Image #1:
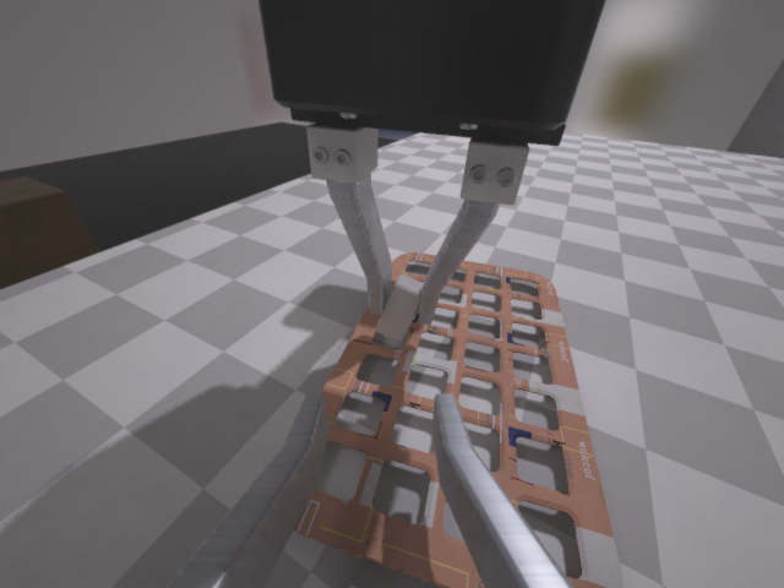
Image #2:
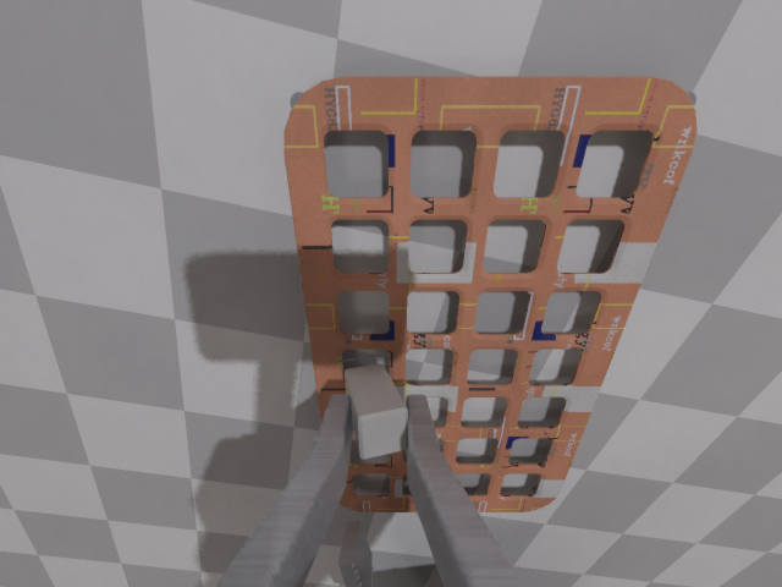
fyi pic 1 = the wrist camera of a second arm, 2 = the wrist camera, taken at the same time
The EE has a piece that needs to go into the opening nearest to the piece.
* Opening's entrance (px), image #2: (365, 369)
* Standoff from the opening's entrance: 4.5 mm
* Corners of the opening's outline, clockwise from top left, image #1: (380, 320), (411, 327), (403, 349), (370, 342)
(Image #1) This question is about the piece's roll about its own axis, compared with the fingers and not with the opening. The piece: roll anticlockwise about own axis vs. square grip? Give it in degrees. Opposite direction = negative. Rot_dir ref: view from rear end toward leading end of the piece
2
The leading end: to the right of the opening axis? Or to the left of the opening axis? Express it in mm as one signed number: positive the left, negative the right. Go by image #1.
0.6
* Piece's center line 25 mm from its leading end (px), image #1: (409, 290)
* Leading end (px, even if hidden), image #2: (364, 382)
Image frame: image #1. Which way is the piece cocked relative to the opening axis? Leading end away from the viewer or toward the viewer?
Toward
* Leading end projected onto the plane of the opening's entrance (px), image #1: (390, 337)
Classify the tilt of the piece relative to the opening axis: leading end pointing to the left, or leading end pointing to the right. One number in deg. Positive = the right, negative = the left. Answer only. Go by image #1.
-18
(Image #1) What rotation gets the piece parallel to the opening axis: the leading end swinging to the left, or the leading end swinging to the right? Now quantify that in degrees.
Right, 18°
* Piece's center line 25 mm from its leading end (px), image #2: (381, 427)
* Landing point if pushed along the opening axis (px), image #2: (365, 374)
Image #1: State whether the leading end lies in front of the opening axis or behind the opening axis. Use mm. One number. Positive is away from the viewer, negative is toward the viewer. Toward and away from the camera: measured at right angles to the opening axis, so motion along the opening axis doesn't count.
-2.2
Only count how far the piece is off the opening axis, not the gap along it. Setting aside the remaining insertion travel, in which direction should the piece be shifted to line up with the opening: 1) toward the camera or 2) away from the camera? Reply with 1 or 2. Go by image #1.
2
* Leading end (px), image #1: (390, 330)
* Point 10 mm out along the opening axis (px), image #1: (392, 319)
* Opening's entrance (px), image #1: (391, 334)
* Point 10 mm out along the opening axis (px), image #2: (363, 389)
